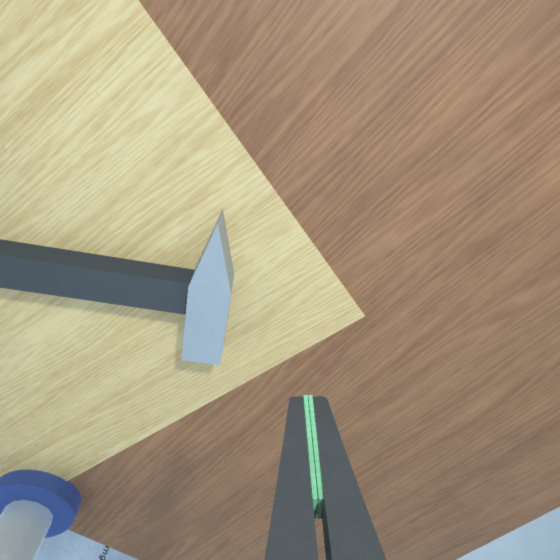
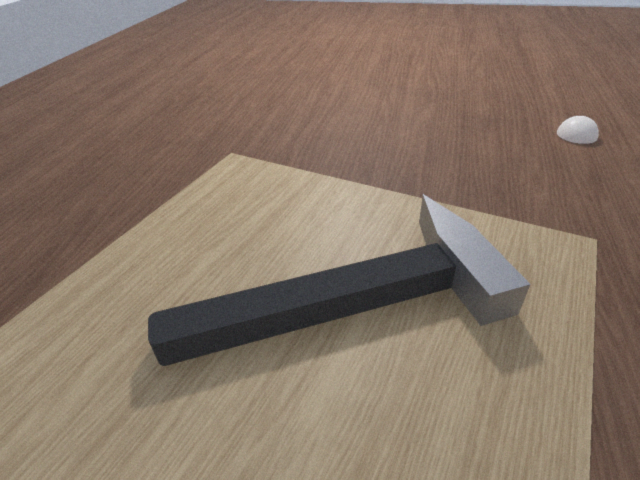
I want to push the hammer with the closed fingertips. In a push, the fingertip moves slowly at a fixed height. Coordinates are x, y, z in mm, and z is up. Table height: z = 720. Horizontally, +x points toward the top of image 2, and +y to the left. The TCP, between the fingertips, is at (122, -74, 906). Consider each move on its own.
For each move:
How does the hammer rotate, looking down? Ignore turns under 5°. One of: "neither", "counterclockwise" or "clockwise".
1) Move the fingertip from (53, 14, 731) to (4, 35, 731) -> counterclockwise
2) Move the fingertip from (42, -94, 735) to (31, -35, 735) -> neither
